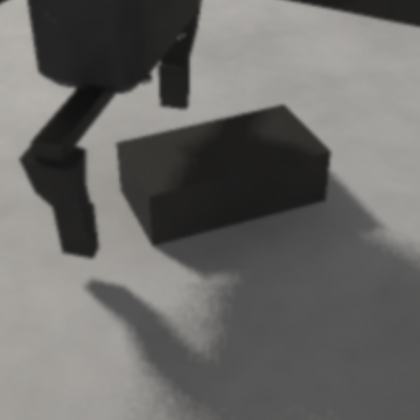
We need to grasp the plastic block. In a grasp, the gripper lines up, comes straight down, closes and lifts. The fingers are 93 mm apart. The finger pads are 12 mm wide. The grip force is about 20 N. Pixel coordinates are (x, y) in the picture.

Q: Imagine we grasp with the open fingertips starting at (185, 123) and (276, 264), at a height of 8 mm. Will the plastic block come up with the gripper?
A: Yes
